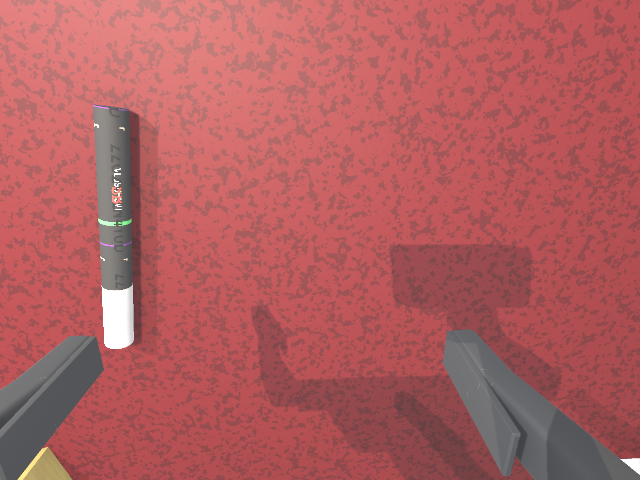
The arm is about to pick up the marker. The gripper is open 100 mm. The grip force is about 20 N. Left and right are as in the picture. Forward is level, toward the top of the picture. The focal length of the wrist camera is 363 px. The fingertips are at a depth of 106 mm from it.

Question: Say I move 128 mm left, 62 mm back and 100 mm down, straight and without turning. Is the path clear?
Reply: Yes.

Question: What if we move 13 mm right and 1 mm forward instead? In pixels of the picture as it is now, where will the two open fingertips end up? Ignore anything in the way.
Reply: (145, 348) and (487, 342)

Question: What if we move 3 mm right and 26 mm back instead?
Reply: (127, 423) and (443, 416)

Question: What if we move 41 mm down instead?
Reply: (156, 287) and (408, 284)

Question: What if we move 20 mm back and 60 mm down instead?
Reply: (179, 308) and (394, 305)
